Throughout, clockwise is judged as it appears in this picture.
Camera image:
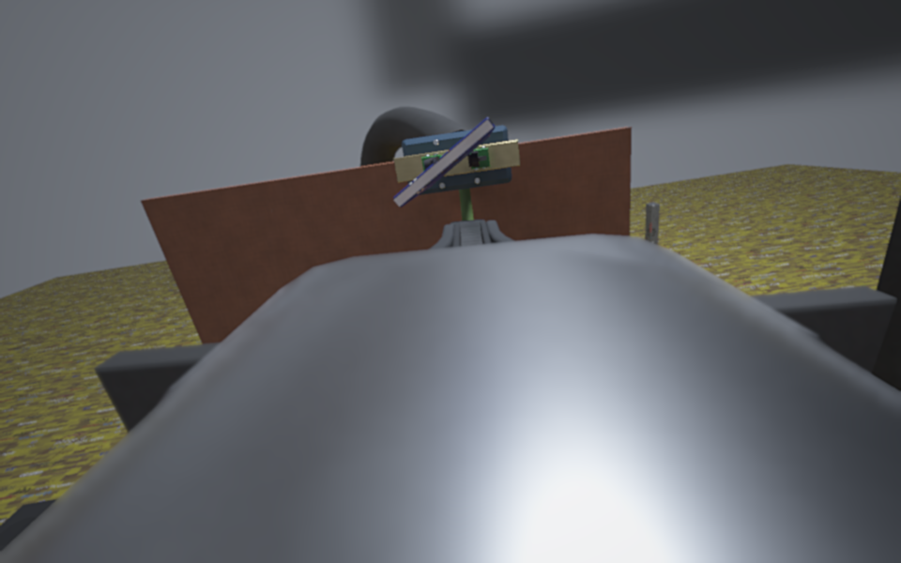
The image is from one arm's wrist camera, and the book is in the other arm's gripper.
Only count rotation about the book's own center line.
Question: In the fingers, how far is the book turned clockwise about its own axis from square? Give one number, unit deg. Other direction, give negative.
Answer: -31.1

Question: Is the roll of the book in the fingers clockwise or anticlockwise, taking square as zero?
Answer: anticlockwise
